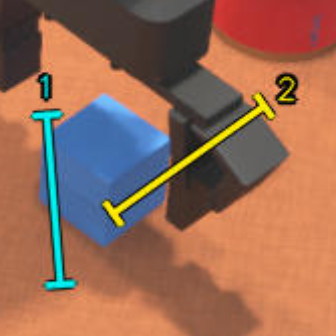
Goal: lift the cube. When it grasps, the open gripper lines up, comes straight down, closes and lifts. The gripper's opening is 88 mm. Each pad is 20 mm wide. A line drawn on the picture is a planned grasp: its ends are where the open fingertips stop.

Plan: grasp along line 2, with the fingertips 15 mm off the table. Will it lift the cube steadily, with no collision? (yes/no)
no
